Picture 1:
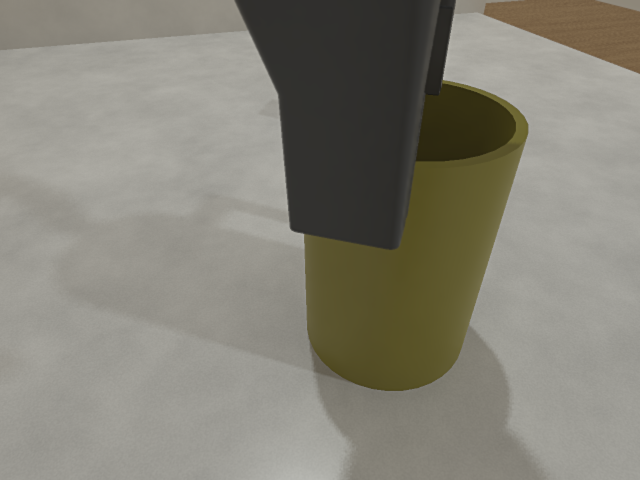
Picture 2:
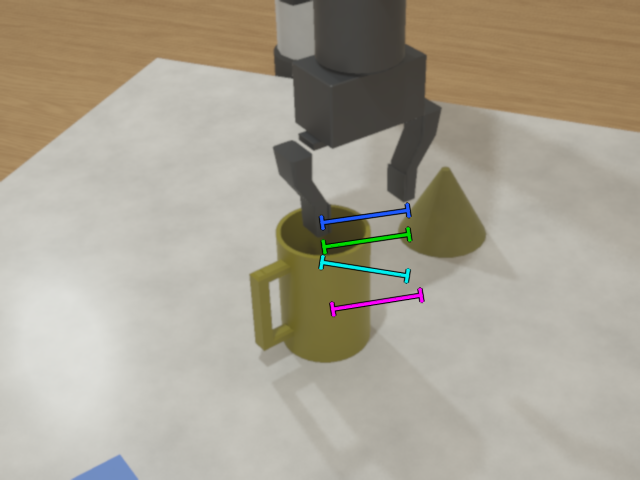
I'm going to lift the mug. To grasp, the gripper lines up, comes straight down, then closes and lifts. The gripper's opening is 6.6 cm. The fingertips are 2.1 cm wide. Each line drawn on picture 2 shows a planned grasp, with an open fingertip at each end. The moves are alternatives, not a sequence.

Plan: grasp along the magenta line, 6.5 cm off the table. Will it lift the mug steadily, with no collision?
No.

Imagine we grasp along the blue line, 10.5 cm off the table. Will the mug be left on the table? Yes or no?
Yes
